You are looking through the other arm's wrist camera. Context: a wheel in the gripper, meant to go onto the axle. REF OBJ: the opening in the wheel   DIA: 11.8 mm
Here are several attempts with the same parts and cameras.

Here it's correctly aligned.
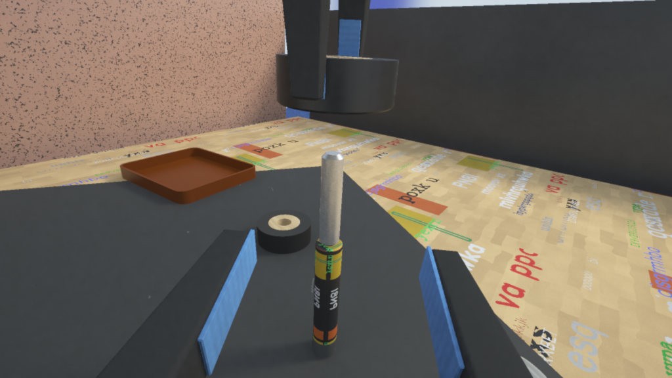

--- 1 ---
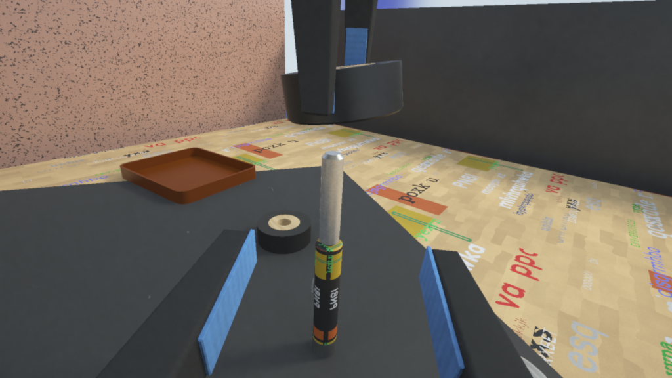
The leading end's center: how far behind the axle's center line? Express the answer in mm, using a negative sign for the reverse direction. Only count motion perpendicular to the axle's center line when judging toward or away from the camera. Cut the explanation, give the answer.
0
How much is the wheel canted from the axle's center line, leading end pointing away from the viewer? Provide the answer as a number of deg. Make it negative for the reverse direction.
-2
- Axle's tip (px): (333, 152)
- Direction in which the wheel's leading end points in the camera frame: [0.11, 0.92, 0.37]

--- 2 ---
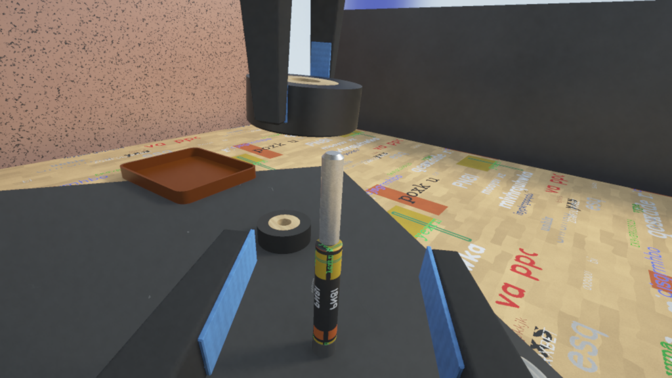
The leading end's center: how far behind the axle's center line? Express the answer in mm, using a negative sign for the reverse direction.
5
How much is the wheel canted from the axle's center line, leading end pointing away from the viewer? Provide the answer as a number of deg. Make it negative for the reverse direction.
0
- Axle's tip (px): (333, 152)
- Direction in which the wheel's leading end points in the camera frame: [-0.10, 0.91, 0.40]

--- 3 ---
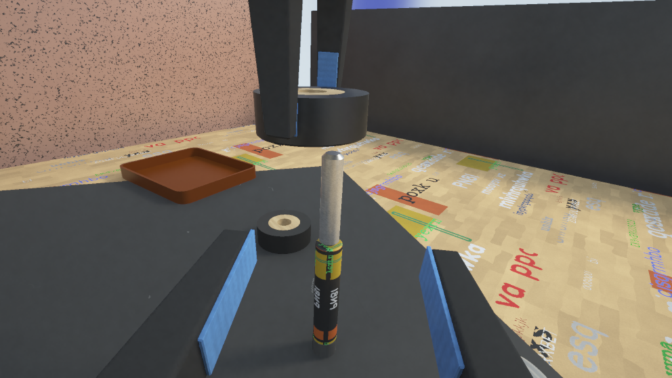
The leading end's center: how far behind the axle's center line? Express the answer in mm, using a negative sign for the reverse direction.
3
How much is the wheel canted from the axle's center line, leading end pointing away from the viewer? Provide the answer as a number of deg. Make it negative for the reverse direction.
-1
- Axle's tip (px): (333, 152)
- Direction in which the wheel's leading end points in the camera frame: [-0.02, 0.92, 0.38]

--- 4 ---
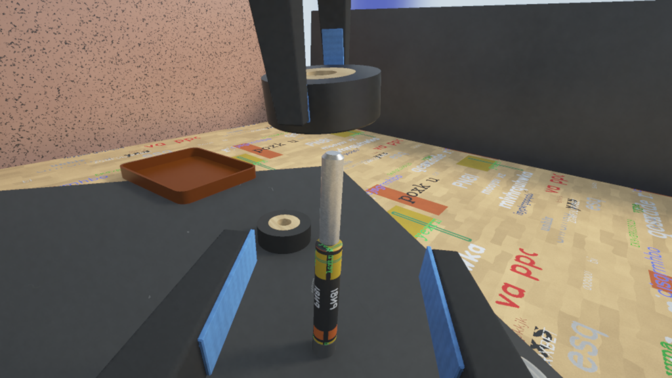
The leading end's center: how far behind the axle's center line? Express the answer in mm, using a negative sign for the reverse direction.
2
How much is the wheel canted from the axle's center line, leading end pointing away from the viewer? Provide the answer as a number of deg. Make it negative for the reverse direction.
5
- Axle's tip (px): (333, 152)
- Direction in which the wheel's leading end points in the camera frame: [0.05, 0.88, 0.47]

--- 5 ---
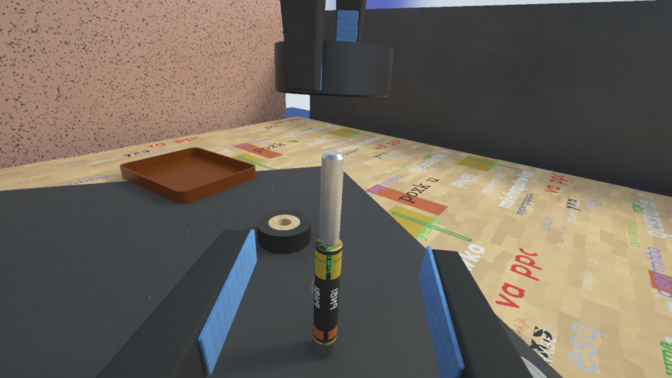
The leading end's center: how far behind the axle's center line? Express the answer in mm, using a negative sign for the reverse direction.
4
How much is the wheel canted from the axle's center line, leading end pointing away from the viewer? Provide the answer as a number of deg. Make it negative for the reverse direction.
-5
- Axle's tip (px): (333, 152)
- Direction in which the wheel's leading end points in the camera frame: [-0.05, 0.95, 0.31]
